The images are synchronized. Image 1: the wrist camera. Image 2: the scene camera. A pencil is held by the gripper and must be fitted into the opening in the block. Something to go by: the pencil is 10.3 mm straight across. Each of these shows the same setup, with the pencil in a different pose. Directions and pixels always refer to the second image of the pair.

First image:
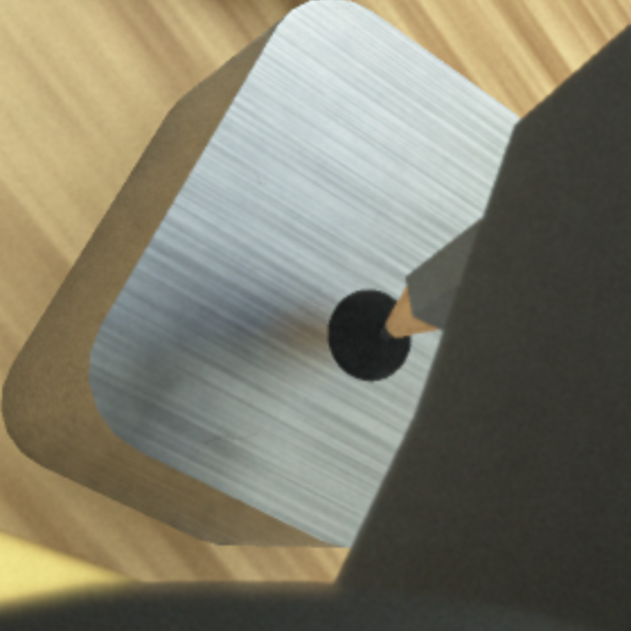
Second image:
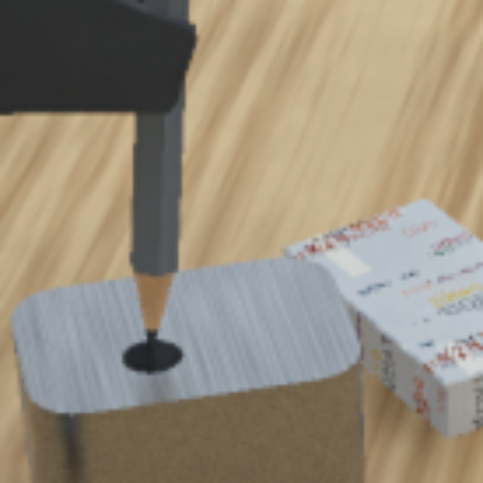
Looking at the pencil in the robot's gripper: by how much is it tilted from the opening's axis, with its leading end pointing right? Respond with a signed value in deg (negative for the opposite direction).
-6.6

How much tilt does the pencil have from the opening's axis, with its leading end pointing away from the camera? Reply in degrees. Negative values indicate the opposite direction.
-7.8

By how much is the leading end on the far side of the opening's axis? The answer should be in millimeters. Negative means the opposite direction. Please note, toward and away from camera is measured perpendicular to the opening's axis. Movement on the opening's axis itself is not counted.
-1
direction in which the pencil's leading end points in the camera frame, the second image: [-0.08, 0.87, 0.48]
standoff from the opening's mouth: 3 mm

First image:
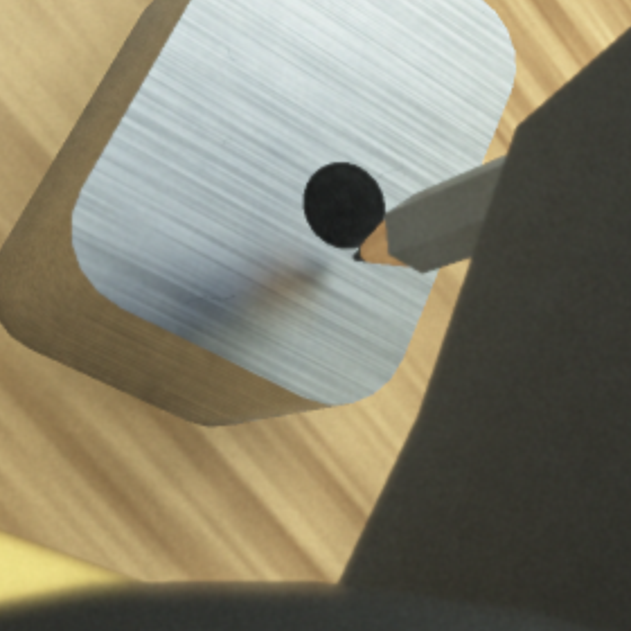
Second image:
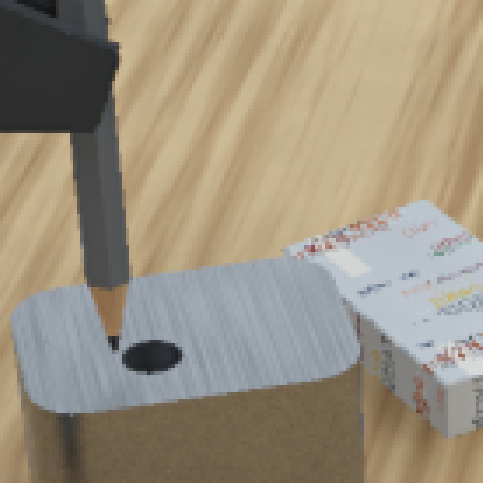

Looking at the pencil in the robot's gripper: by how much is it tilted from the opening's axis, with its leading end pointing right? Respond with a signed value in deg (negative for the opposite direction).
0.0

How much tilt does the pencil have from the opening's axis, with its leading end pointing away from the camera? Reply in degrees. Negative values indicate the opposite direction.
0.0

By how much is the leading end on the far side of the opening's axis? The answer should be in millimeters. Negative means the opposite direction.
-4
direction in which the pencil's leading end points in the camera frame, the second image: [0.02, 0.80, 0.61]
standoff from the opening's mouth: 5 mm

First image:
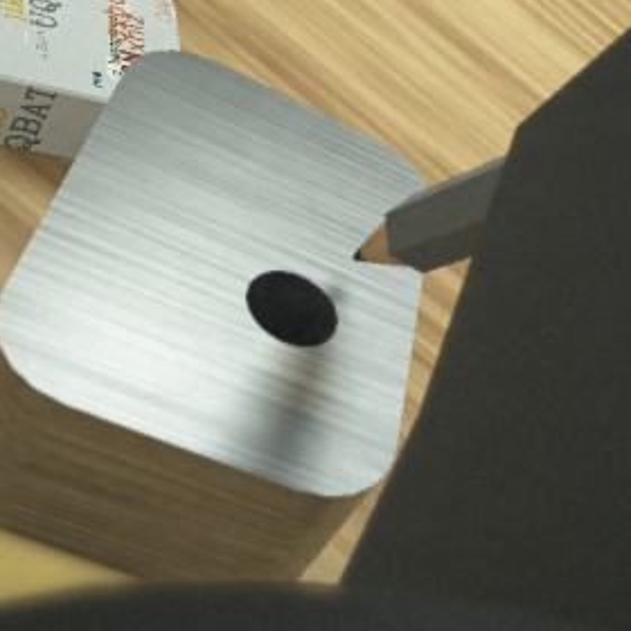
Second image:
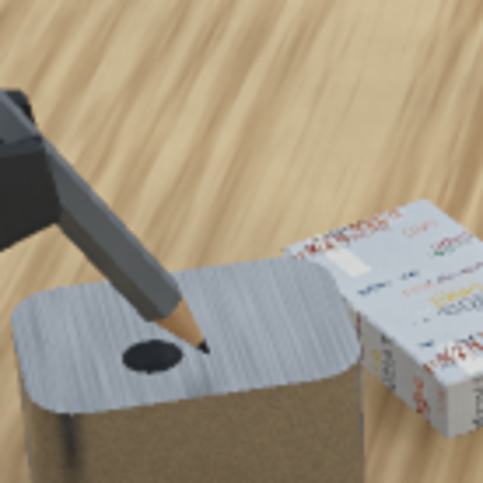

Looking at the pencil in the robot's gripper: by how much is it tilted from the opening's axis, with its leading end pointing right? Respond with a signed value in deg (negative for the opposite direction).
+28.6

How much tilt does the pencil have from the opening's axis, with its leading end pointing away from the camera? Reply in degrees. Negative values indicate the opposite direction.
+13.3

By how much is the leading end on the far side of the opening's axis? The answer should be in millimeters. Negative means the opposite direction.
-5
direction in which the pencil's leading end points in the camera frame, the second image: [0.47, 0.52, 0.71]
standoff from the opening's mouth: 3 mm

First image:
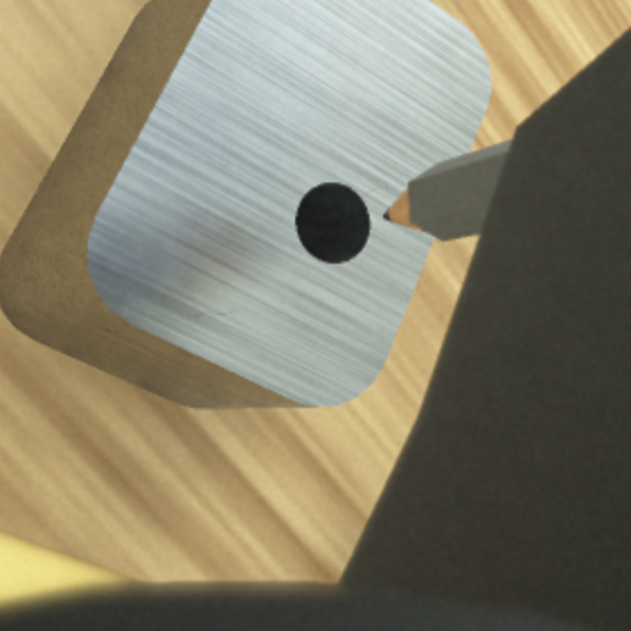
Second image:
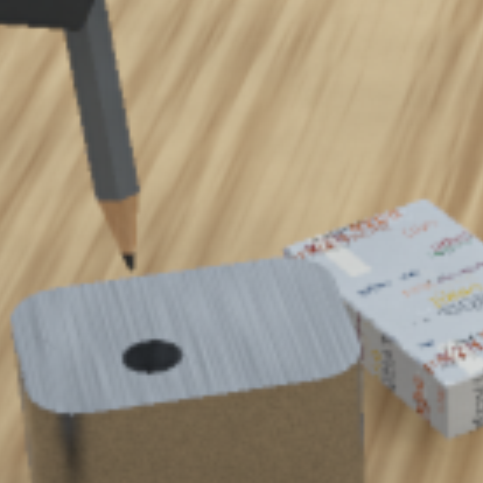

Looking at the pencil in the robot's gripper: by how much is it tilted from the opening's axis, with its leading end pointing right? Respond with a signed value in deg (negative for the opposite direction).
+4.6

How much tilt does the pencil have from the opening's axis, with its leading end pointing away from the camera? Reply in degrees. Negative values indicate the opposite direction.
-5.2

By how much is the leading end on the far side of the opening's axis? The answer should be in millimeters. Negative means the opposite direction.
+1
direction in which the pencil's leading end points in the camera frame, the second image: [0.11, 0.84, 0.54]
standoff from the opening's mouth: 20 mm

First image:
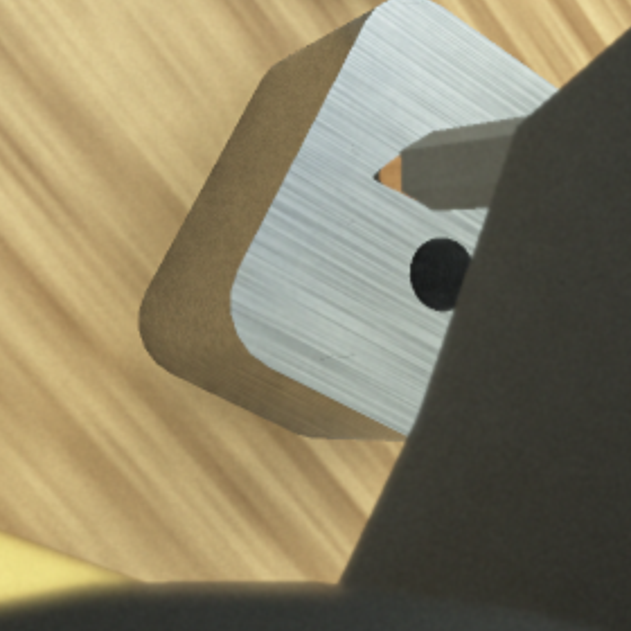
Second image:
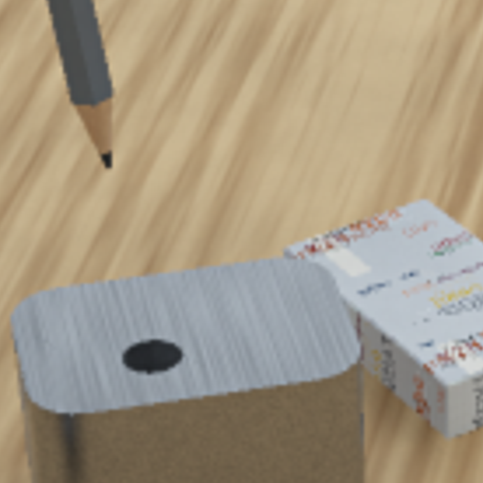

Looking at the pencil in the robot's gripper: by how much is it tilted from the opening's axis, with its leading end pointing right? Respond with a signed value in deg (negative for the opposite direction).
+6.6

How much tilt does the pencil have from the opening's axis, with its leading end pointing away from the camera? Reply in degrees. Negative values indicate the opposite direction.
+1.1

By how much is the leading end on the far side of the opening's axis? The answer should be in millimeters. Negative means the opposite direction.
+28
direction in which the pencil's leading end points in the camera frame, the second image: [0.13, 0.77, 0.63]
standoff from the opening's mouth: 29 mm

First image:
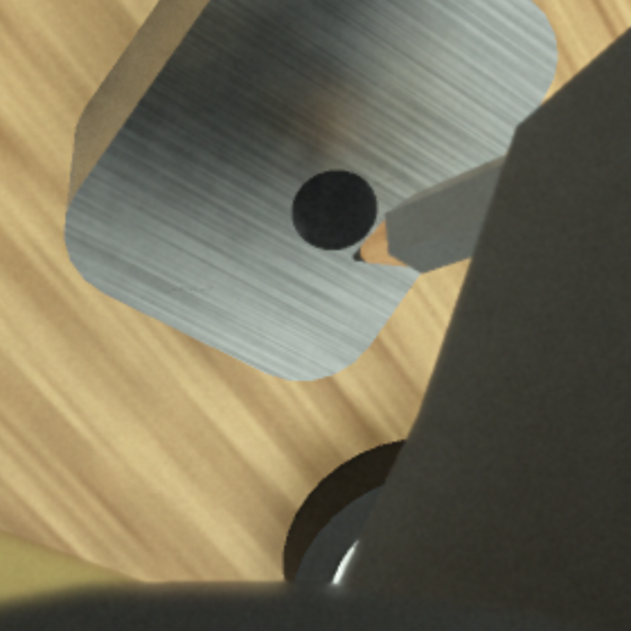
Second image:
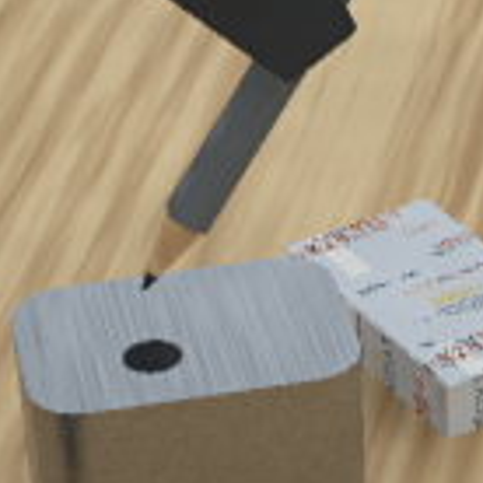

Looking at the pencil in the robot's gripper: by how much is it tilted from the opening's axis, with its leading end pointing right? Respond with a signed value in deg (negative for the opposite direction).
-33.5

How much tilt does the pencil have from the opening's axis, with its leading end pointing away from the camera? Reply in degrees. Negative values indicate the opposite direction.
-5.4

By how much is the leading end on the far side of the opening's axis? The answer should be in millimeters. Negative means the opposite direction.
-1
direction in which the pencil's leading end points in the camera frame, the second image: [-0.52, 0.76, 0.39]
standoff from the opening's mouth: 17 mm
